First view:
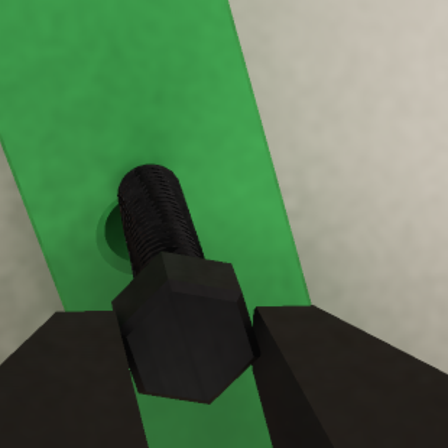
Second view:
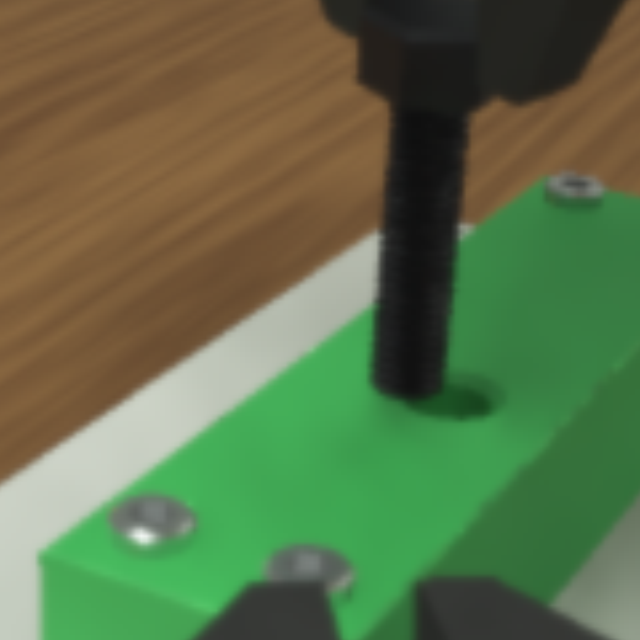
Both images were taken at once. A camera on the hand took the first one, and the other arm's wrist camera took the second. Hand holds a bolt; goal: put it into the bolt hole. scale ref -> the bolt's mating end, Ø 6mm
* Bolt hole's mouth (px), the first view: (143, 233)
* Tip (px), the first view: (148, 193)
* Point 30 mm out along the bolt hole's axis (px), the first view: (204, 415)
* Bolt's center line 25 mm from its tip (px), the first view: (182, 317)
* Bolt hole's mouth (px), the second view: (450, 393)
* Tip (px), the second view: (406, 383)
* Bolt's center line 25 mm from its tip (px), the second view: (433, 74)
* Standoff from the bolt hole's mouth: 2.6 mm
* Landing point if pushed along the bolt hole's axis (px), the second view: (403, 413)
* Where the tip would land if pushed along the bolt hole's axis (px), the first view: (144, 180)
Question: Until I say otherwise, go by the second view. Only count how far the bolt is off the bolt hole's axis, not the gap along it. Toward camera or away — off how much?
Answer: 4.2 mm toward the camera.
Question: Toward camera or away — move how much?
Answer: 4.2 mm away from the camera.
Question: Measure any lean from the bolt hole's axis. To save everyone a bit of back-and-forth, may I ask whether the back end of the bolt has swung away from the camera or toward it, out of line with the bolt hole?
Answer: Toward
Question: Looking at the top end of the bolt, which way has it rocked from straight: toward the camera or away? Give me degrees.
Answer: Toward the camera, 5°
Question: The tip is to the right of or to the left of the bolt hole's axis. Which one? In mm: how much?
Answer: Left, 3.5 mm
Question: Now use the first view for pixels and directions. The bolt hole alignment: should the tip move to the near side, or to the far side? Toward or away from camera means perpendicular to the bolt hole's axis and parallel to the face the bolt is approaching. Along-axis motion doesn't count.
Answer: Far side
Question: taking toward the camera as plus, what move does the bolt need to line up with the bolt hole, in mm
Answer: -5.2 mm
